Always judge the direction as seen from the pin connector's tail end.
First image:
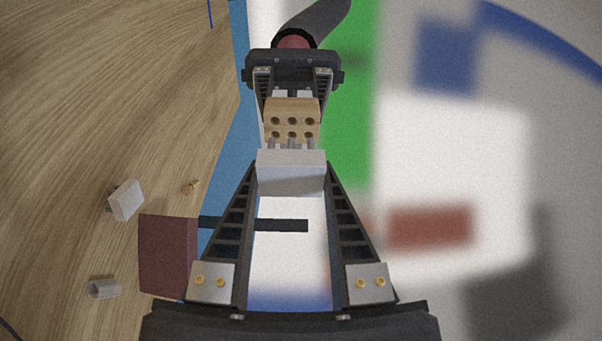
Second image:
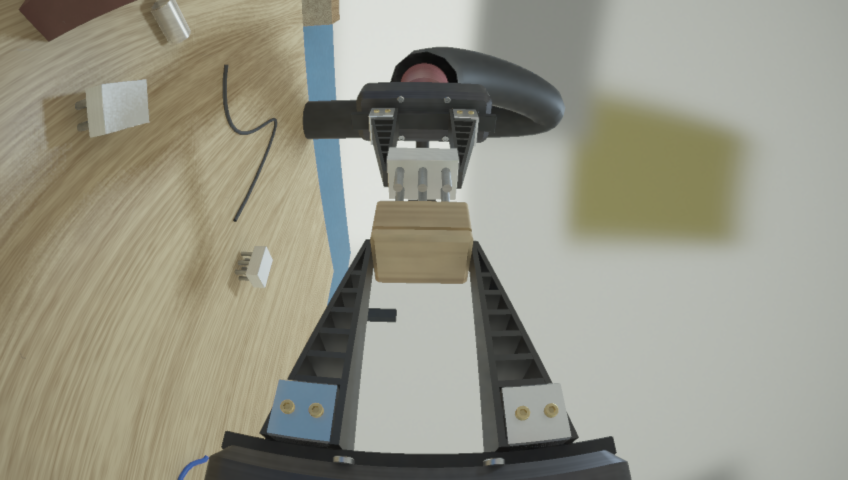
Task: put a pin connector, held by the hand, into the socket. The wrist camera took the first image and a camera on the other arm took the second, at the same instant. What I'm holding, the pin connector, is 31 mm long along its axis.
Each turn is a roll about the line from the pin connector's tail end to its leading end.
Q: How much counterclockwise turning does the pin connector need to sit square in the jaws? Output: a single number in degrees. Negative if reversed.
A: 0
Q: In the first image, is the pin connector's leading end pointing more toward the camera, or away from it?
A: away
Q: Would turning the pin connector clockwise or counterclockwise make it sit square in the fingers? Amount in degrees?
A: 0°
